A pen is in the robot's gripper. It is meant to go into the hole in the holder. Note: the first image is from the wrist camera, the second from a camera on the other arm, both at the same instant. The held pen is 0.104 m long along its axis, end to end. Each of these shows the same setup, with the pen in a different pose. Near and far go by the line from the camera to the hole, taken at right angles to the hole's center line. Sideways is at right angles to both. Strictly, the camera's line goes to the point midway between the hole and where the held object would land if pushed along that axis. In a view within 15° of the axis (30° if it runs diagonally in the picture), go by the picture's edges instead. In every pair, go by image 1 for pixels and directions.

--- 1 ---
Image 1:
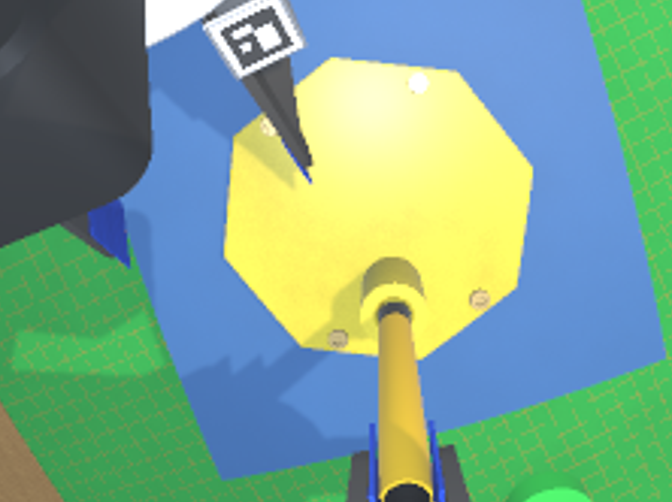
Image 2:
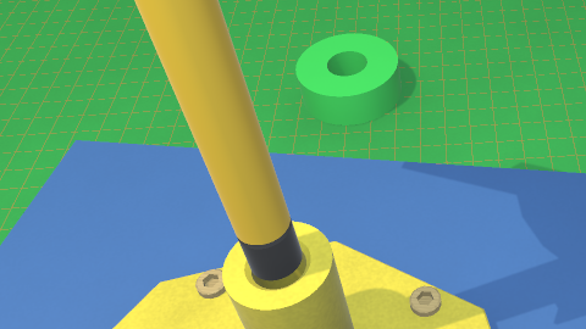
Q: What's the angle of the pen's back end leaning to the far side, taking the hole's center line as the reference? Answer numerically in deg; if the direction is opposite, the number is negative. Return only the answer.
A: 0
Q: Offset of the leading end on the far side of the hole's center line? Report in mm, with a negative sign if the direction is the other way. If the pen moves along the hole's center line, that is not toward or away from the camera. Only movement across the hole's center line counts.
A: 0.0

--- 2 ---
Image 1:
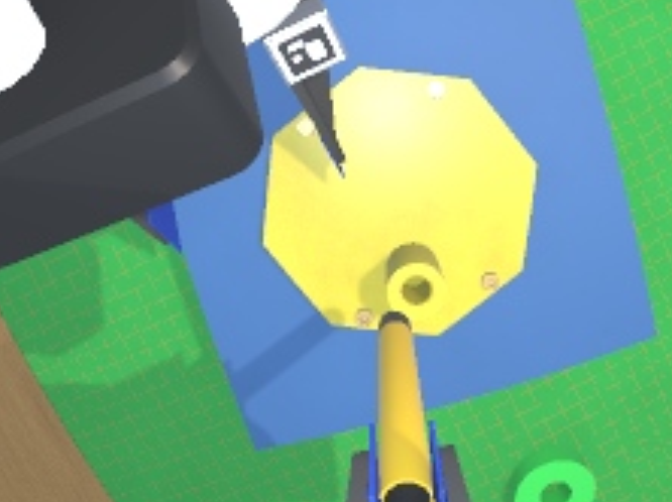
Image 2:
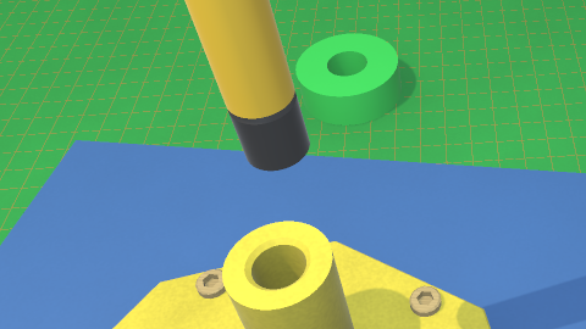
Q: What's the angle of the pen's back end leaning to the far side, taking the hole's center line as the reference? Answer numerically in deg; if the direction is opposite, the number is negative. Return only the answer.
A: -1

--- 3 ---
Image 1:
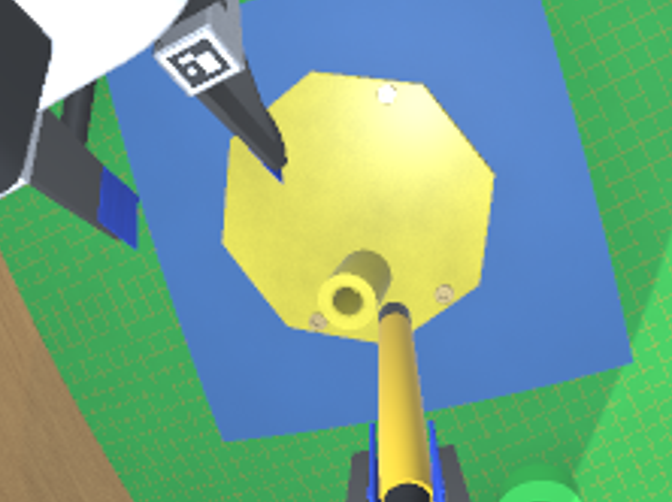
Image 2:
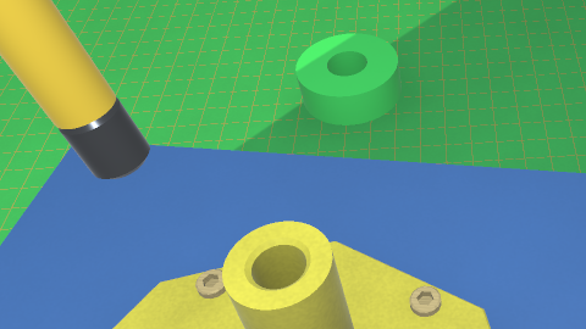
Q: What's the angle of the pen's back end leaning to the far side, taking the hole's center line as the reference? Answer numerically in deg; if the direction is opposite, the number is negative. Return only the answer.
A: -5
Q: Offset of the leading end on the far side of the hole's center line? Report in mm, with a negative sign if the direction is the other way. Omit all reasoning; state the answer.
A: -12.4

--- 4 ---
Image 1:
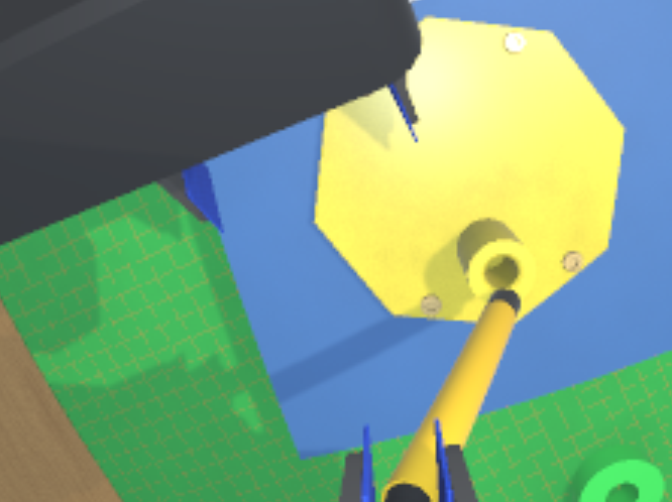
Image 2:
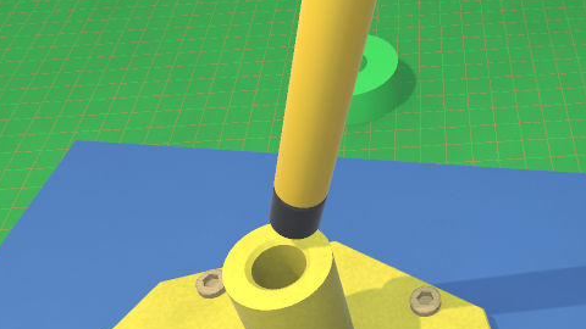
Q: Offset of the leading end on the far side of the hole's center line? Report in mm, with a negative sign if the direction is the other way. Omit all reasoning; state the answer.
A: 6.4

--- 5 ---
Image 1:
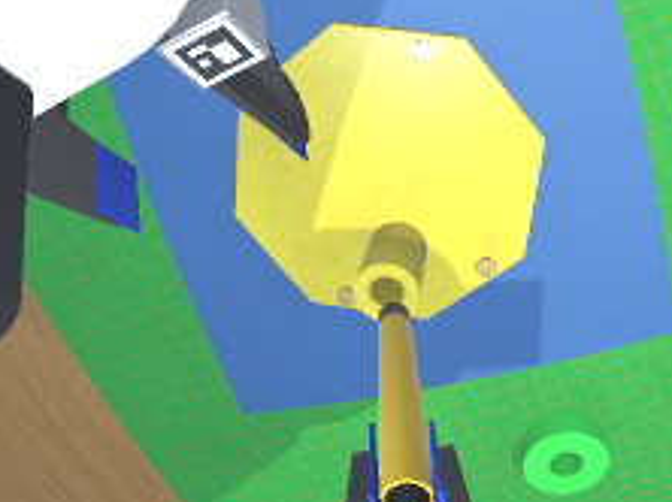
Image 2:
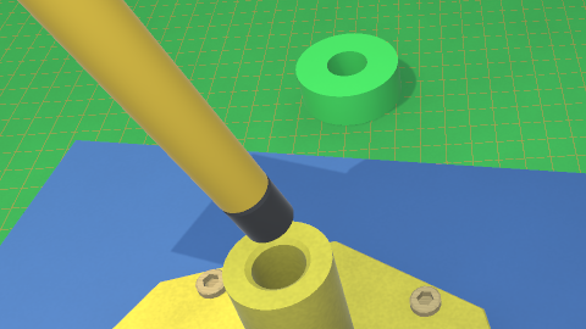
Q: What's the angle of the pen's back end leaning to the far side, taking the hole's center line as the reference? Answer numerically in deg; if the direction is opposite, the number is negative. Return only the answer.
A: -13
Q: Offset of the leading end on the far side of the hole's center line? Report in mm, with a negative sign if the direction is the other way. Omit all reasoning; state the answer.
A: 3.5
